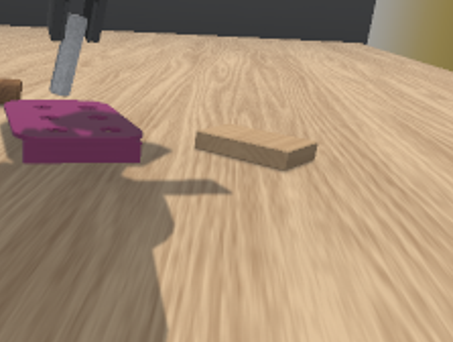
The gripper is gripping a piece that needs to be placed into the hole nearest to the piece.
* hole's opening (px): (57, 129)
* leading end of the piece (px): (58, 93)
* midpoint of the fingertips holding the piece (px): (72, 33)
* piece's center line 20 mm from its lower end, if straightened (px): (61, 44)
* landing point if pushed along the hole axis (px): (57, 128)
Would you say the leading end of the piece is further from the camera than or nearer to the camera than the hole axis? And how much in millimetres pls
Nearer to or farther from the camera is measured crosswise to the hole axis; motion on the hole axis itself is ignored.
Can't tell exactly from this view: somewhere between 11.0 mm nearer and 5.0 mm further. A closer look or another angle would help.
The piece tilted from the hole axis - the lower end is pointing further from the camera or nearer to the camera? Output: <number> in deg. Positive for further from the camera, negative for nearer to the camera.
1.9
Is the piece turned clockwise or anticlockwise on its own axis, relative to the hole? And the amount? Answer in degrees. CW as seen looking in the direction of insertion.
Unclear from this view: somewhere between 28.0° clockwise and 15.0° anticlockwise. I'd look again from closer, or from another side.
